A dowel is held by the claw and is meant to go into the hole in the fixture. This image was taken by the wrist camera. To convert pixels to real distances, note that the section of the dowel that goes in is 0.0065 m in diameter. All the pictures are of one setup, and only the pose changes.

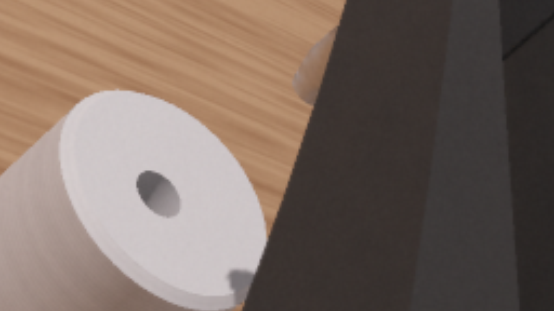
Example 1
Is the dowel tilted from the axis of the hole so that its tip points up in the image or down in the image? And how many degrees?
1 degree down
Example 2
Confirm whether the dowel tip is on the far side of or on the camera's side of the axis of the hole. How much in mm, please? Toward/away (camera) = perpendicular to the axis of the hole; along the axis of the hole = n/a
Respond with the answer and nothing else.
5 mm to the camera's side
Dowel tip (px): (306, 90)
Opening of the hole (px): (158, 194)
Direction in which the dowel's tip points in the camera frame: [-0.70, 0.63, 0.33]
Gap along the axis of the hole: 28 mm

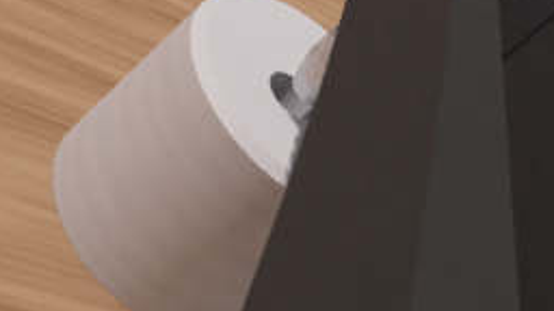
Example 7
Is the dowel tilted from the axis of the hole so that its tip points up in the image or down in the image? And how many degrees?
0 degrees
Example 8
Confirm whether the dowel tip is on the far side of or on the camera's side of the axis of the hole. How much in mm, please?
2 mm to the camera's side
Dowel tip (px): (306, 90)
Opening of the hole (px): (292, 95)
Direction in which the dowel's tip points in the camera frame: [-0.70, 0.63, 0.33]
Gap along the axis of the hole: 3 mm

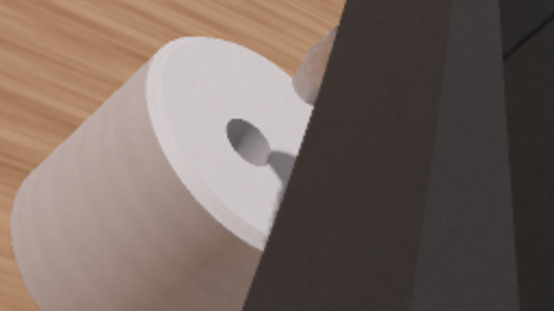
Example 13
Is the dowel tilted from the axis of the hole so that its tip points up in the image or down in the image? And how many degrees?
0 degrees
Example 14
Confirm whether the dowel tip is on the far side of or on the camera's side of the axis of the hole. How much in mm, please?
0 mm
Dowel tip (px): (306, 90)
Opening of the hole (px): (249, 142)
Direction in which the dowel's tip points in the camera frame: [-0.70, 0.63, 0.33]
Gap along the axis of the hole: 10 mm

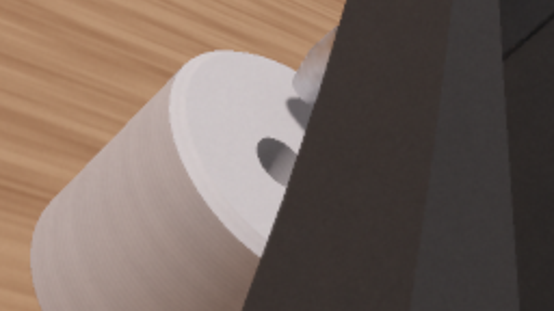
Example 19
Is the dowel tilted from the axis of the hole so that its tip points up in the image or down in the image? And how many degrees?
2 degrees up
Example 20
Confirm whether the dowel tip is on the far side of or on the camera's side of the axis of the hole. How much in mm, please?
10 mm to the far side
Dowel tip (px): (306, 90)
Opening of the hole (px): (281, 162)
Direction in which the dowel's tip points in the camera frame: [-0.70, 0.63, 0.33]
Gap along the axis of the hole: 3 mm

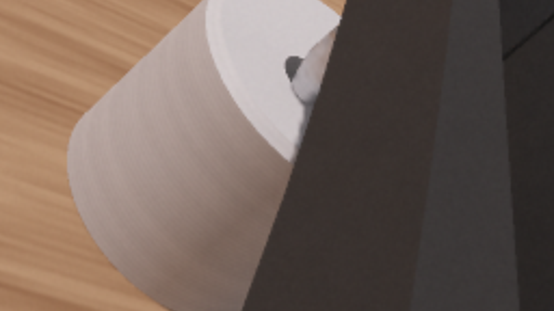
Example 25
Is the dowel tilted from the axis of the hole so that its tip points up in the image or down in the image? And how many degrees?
0 degrees
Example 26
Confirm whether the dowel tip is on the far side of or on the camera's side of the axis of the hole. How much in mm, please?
3 mm to the camera's side
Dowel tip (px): (306, 90)
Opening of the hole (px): (307, 79)
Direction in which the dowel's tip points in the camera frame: [-0.70, 0.63, 0.33]
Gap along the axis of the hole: 0 mm

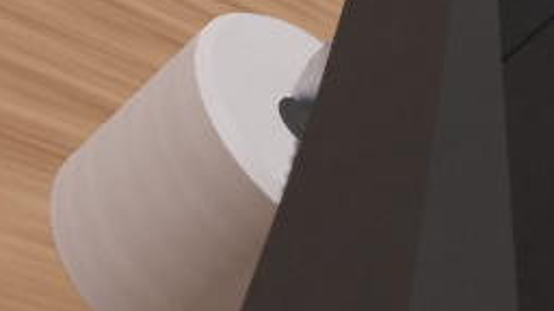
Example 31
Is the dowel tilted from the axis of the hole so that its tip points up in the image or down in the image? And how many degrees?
1 degree down
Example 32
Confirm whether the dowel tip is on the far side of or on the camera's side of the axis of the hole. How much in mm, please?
4 mm to the far side
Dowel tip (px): (307, 100)
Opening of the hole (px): (302, 121)
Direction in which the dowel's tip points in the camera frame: [-0.70, 0.67, 0.27]
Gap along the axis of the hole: 0 mm

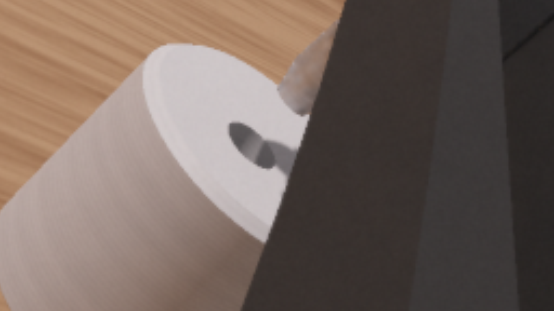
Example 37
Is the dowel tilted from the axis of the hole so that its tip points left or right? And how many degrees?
3 degrees left
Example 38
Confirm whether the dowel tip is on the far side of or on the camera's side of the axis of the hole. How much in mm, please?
2 mm to the far side
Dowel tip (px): (291, 101)
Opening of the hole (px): (251, 145)
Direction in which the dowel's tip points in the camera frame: [-0.74, 0.67, 0.11]
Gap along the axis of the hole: 6 mm

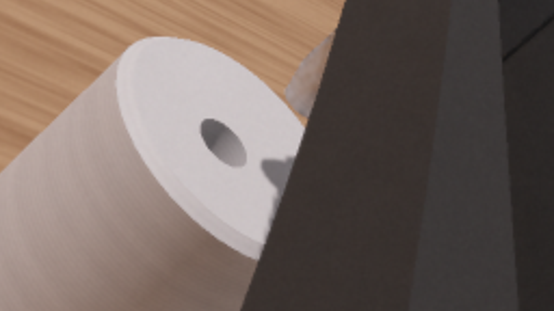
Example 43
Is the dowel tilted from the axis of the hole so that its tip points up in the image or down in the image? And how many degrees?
1 degree down
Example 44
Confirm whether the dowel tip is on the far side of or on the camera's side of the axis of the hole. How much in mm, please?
2 mm to the far side
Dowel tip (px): (298, 103)
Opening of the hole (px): (223, 143)
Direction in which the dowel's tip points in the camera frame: [-0.72, 0.68, 0.17]
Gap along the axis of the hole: 9 mm
